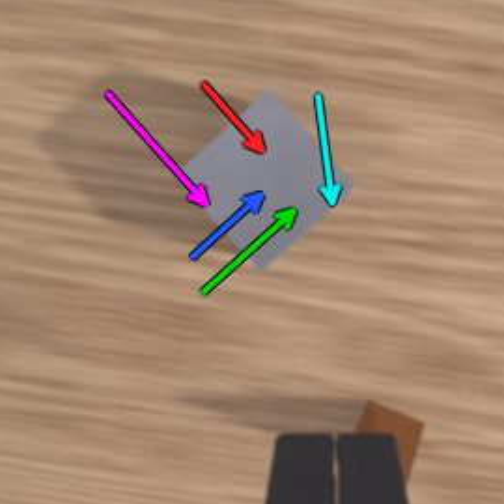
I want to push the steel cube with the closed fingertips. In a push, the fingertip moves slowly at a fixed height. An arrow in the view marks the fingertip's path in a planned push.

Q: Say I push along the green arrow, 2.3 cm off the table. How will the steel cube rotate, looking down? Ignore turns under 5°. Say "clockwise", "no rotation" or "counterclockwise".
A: counterclockwise
